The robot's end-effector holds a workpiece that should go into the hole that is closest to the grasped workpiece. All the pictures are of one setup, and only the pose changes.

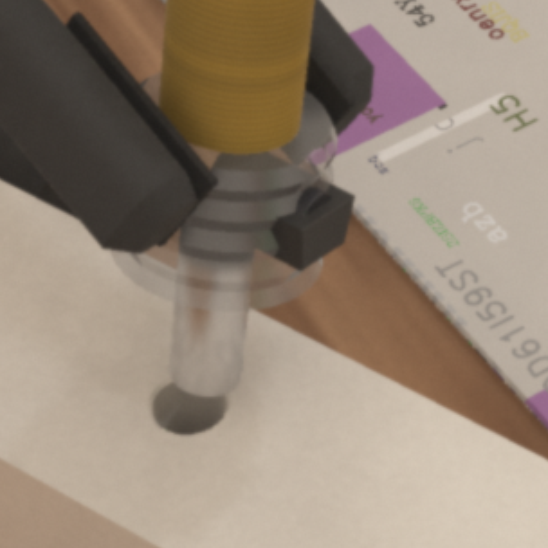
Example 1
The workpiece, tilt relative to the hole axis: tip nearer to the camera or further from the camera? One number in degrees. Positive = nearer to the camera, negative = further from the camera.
11
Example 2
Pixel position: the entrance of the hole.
[189, 403]

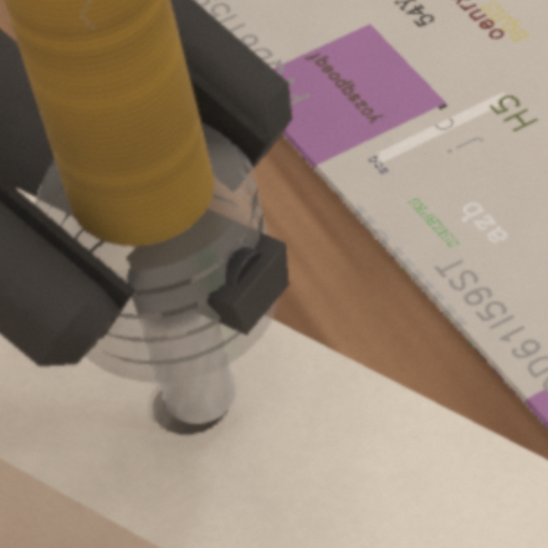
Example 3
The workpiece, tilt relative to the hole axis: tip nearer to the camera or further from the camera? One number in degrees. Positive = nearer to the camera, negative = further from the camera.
-2
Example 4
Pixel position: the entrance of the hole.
[189, 403]
